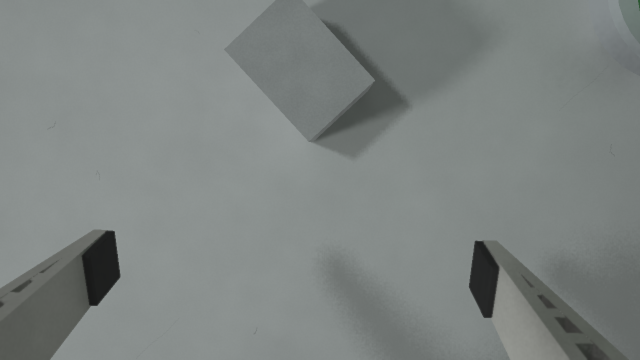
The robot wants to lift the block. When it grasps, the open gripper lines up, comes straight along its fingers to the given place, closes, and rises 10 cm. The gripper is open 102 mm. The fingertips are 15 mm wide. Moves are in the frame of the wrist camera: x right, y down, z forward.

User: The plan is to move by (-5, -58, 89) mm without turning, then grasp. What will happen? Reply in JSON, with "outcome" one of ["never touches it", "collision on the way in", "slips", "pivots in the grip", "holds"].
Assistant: {"outcome": "slips"}

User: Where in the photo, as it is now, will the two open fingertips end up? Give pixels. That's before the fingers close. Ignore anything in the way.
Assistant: (185, 102) and (402, 107)

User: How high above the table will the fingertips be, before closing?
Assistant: 30 mm
